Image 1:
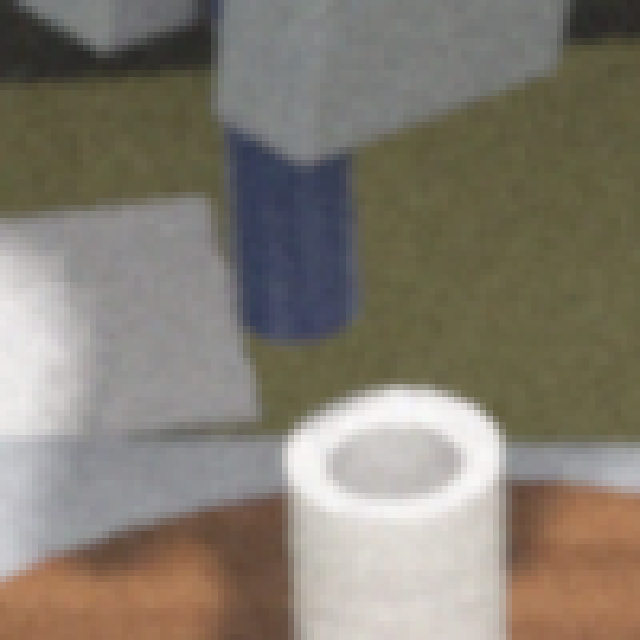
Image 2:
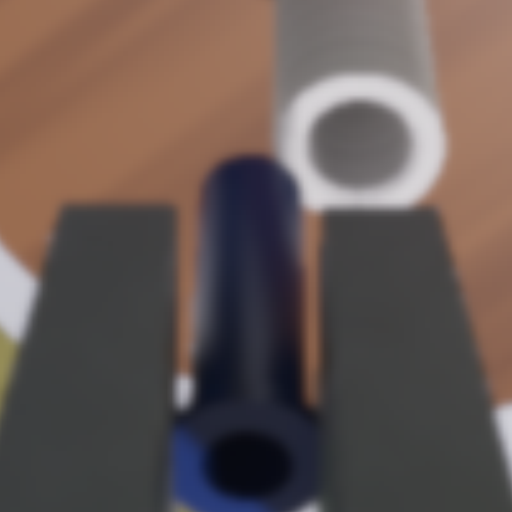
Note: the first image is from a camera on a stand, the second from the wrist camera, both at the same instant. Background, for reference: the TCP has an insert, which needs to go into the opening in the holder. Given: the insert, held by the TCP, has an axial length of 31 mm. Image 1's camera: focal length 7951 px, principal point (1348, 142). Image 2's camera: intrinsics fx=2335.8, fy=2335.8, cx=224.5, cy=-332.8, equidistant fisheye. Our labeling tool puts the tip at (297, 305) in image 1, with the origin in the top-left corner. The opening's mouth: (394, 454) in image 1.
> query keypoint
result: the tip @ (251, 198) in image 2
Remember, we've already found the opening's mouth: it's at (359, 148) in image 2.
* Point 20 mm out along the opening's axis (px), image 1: (382, 179)
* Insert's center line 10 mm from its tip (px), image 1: (289, 167)
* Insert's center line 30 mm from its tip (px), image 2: (247, 458)
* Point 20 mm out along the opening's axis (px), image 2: (369, 302)
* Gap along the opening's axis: 7.0 mm
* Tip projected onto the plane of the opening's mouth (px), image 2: (251, 147)
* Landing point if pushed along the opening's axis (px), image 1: (301, 399)
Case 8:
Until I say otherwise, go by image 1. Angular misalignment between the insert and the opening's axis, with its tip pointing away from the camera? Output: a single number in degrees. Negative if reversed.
-0.2
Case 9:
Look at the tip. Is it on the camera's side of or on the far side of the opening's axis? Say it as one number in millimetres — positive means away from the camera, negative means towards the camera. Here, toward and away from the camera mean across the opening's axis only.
5.9
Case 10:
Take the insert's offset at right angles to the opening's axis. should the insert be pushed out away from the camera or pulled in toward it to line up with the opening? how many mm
pulled in toward the camera, 5.9 mm
